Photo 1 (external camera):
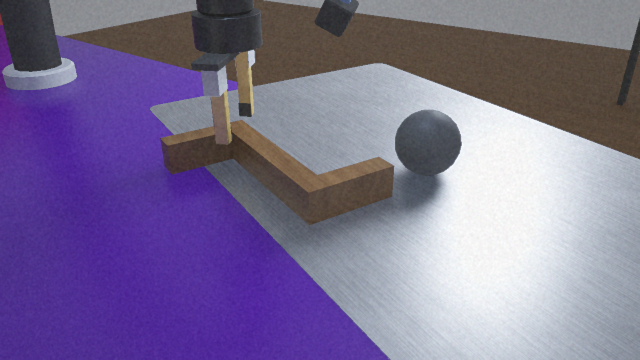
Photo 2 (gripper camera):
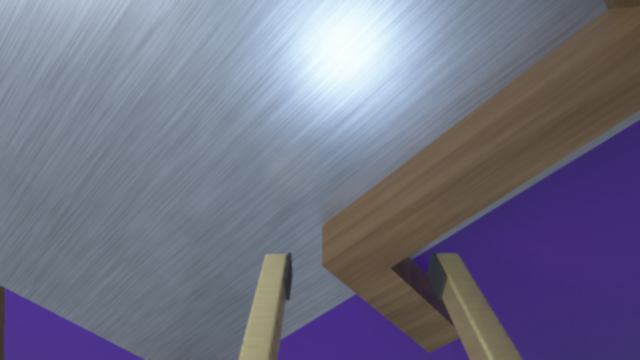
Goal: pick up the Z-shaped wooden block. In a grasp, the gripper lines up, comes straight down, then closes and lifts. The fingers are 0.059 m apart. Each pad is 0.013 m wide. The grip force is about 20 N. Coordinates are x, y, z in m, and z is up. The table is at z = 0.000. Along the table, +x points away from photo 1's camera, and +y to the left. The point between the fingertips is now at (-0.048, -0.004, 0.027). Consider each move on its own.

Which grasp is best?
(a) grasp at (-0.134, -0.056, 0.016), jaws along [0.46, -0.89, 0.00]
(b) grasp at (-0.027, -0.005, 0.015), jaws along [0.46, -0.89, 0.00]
(a)

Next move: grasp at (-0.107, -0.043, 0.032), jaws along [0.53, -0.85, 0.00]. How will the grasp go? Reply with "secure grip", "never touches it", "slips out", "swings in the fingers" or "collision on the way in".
never touches it

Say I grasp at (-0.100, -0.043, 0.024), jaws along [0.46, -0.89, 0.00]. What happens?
It's held firmly, and lifts cleanly.
